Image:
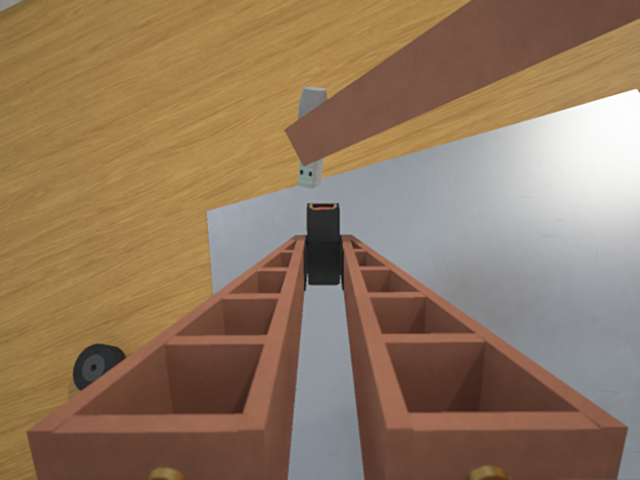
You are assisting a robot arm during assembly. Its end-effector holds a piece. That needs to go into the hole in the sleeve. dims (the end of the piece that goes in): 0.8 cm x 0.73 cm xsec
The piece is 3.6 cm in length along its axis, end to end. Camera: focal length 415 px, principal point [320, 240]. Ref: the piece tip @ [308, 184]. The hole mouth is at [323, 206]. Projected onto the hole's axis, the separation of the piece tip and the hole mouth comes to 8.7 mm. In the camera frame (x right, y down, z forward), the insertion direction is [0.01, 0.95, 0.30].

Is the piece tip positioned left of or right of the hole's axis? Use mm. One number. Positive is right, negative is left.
-5.6
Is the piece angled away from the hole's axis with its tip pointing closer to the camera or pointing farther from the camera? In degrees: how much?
Farther, 9°
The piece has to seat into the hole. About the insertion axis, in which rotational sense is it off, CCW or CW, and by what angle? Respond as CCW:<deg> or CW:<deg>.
CW:19
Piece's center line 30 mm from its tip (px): [313, 105]
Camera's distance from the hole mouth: 16.6 cm
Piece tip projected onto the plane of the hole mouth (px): [309, 206]
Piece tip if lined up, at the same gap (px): [322, 184]
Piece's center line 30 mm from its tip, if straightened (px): [306, 104]
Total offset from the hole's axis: 5.6 mm
